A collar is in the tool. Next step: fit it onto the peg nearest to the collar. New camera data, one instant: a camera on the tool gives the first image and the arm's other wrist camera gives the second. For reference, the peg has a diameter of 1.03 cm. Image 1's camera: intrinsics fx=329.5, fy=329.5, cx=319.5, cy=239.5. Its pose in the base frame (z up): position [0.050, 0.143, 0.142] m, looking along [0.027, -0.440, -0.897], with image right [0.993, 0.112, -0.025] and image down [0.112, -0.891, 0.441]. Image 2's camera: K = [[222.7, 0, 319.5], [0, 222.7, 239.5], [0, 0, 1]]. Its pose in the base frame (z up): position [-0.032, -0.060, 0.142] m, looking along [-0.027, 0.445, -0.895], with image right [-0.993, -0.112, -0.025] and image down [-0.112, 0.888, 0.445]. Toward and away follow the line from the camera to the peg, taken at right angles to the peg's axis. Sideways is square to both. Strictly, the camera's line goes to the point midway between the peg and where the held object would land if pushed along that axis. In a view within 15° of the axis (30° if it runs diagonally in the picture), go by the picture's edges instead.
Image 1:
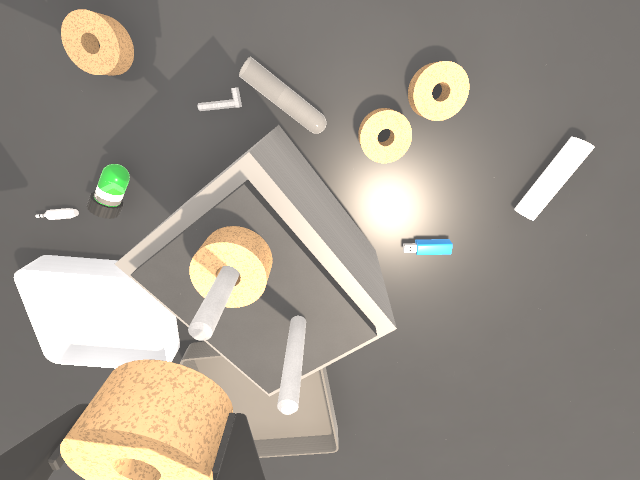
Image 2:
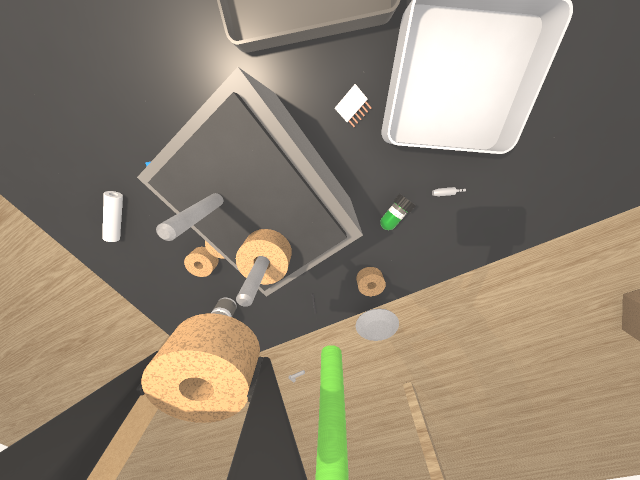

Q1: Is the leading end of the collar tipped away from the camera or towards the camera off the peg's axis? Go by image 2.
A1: away

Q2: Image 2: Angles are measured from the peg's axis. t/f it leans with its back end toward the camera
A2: true

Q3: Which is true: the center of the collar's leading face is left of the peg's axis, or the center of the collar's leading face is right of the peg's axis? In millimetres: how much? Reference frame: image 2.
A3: left, 2 mm

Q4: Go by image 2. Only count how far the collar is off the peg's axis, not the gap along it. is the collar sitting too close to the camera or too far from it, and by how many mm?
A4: too far from the camera, 1 mm

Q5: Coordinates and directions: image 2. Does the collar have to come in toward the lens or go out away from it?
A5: in
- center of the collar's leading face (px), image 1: (171, 400)
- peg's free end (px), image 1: (198, 334)
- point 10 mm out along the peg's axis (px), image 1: (189, 352)
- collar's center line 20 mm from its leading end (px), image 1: (138, 467)
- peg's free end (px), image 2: (243, 302)
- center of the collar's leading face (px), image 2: (217, 347)
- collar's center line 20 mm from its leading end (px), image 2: (197, 387)
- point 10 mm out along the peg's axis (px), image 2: (237, 314)
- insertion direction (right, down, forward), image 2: [0.03, -0.45, 0.90]
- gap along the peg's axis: 32 mm
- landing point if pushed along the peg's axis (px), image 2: (239, 302)
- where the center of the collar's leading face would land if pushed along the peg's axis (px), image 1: (204, 334)

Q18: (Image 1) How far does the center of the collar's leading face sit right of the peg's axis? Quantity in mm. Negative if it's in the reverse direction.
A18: 2

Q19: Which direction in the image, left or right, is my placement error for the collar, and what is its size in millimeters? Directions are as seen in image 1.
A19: Right, 2 mm
